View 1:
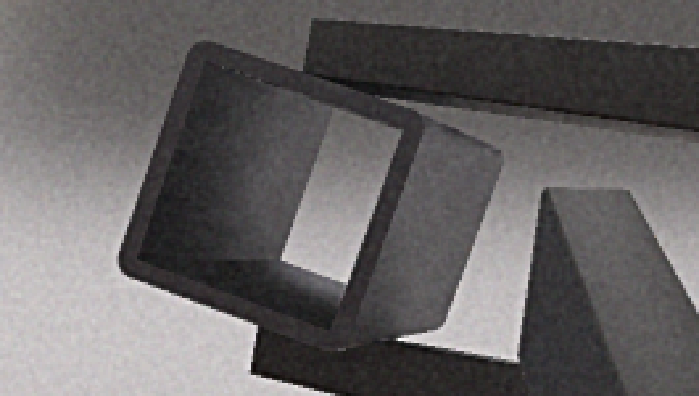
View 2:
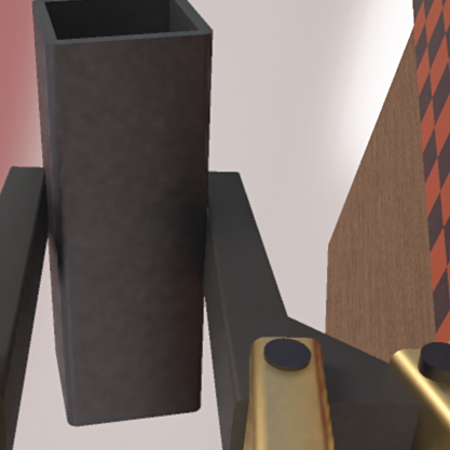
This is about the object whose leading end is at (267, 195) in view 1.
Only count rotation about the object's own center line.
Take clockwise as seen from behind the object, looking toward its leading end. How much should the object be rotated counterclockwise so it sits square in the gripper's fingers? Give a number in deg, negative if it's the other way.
-10.1
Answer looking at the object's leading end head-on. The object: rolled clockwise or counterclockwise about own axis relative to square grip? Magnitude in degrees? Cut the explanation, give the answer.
10.1° clockwise
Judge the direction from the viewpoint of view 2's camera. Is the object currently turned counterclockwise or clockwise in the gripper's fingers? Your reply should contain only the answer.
counterclockwise
